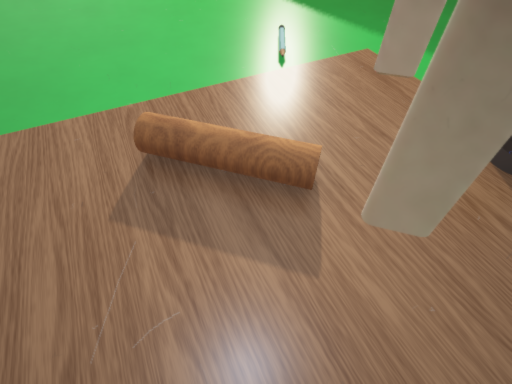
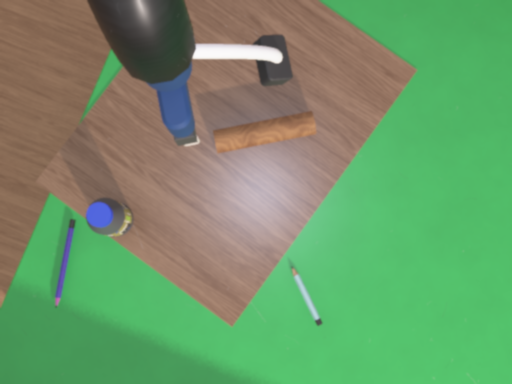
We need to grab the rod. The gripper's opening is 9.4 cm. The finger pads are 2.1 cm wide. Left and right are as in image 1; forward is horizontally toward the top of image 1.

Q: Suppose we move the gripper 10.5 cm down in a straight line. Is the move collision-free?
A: No
